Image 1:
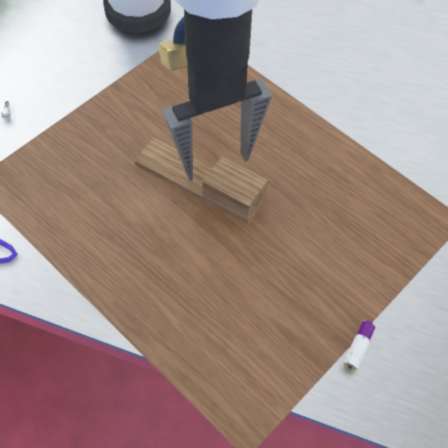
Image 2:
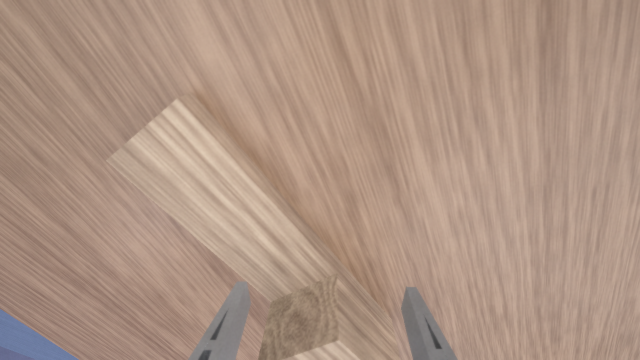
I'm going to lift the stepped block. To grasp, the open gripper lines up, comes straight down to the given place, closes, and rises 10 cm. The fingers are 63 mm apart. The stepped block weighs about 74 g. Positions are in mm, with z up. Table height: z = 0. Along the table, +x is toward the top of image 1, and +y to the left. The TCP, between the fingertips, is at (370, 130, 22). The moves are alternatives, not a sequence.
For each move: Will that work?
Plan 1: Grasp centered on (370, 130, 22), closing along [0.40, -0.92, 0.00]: No
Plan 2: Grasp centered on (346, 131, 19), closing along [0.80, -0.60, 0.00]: Yes
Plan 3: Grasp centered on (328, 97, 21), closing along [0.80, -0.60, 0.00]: Yes
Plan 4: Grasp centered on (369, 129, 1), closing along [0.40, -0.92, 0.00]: No
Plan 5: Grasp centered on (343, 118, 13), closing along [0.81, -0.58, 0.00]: Yes
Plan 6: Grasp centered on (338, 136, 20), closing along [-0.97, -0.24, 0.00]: No
